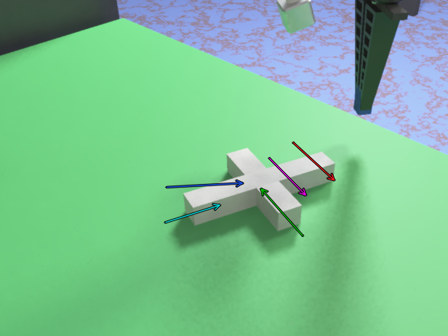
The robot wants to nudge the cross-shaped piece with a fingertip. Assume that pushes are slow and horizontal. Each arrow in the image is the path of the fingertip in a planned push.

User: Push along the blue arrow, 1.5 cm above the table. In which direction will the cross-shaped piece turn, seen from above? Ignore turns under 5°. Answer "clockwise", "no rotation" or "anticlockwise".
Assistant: anticlockwise
